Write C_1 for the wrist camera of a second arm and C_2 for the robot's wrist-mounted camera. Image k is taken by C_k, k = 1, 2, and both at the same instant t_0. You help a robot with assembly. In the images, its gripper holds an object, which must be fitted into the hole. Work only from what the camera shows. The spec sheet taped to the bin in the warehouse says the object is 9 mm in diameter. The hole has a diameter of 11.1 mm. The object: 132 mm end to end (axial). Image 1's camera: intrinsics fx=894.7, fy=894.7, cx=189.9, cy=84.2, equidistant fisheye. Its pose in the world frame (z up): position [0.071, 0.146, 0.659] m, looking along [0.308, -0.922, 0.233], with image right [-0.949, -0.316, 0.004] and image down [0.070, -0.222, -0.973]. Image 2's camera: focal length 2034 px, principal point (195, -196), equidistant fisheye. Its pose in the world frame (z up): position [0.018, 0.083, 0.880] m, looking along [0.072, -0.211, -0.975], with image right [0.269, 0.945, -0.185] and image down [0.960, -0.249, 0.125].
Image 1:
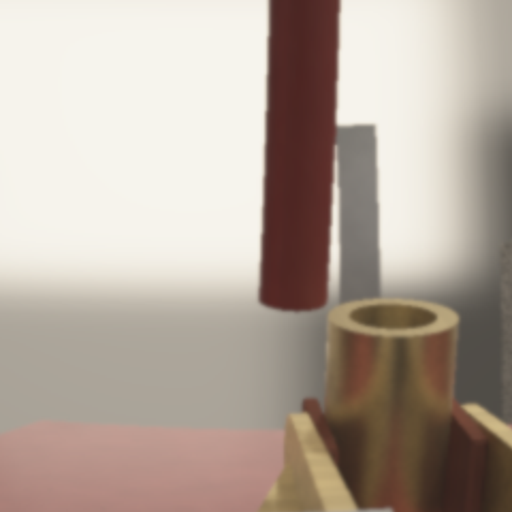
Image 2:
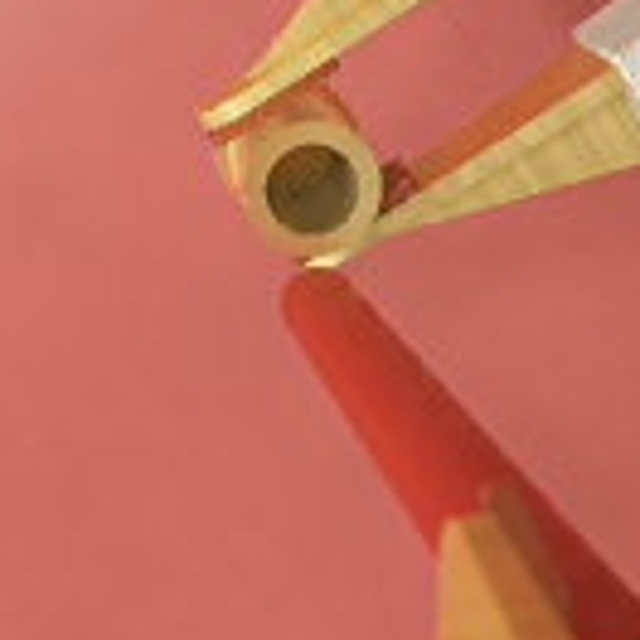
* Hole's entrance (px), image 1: (393, 316)
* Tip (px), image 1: (292, 300)
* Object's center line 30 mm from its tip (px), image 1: (302, 67)
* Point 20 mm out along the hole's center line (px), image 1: (398, 154)
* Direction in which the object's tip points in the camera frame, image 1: [-0.02, 1.00, 0.09]
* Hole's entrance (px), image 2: (312, 189)
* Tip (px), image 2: (318, 303)
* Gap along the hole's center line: 0.4 mm
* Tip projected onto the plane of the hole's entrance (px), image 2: (317, 302)
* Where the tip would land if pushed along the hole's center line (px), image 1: (292, 303)

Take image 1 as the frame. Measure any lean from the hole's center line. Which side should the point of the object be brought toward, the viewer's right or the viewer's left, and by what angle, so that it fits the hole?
The viewer's right, 2°

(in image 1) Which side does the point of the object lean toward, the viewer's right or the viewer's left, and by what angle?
The viewer's left, 2°

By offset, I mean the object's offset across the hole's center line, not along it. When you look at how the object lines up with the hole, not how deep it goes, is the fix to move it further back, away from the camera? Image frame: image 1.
No

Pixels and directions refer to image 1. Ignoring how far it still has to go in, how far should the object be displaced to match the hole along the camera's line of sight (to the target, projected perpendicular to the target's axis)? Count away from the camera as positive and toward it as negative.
-4.8 mm

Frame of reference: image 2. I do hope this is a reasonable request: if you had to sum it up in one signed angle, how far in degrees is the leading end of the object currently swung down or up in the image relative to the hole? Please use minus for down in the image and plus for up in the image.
-3°

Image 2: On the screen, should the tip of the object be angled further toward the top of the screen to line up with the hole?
Yes
